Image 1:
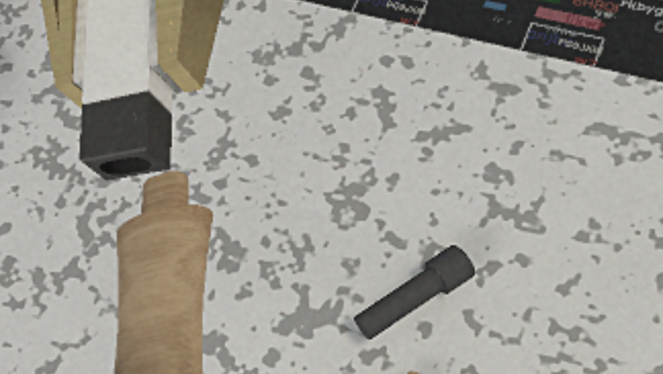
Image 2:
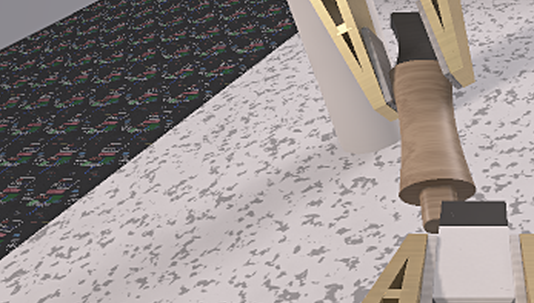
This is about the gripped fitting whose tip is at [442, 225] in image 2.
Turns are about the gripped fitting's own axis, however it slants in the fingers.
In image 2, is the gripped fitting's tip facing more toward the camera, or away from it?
toward

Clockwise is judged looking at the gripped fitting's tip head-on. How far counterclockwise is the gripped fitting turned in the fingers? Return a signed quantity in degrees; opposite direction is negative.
-27
